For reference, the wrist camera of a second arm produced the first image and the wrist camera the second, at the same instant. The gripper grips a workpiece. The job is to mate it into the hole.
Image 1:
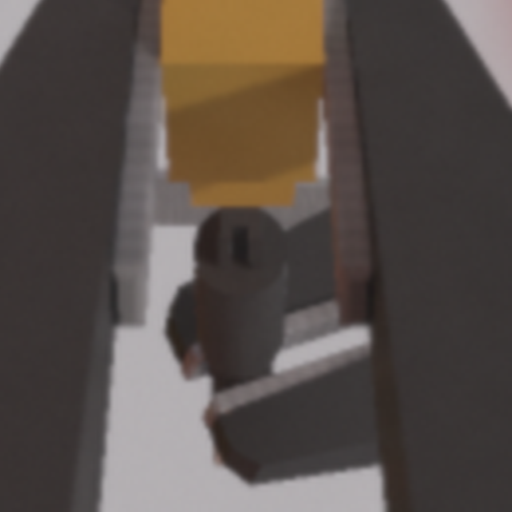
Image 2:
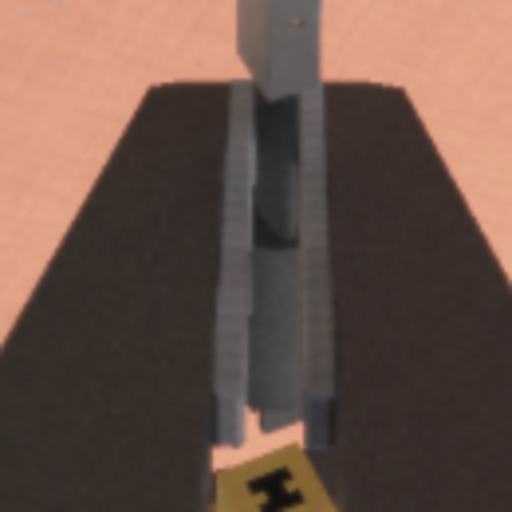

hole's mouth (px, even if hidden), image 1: (242, 157)
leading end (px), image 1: (240, 218)
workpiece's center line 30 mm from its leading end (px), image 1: (241, 360)
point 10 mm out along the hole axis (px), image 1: (242, 215)
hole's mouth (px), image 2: (275, 492)
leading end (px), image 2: (273, 413)
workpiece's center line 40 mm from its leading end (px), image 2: (277, 67)
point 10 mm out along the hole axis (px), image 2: (276, 421)
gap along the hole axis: 11.0 mm
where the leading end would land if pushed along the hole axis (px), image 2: (273, 491)
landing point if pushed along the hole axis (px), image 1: (240, 156)
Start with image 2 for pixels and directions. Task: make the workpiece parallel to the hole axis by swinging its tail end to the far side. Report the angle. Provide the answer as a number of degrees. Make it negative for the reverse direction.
0
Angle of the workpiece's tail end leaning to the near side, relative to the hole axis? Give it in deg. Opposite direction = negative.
0
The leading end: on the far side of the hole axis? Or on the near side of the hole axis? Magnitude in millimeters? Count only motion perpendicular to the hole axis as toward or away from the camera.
far side, 0.1 mm
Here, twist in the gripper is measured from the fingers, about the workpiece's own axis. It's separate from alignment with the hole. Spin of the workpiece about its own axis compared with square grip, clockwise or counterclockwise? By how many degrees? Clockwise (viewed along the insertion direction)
counterclockwise, 25°
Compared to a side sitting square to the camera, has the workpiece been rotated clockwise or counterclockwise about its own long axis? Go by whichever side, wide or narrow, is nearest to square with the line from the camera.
counterclockwise
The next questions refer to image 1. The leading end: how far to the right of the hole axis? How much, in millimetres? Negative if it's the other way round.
-0.2
